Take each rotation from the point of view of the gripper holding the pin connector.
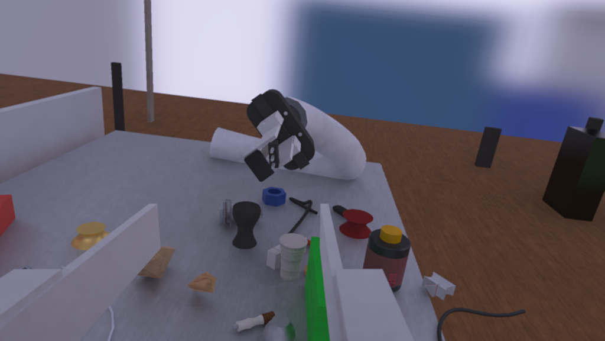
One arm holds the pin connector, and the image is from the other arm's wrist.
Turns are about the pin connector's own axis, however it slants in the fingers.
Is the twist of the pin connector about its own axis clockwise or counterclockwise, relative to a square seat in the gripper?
counterclockwise
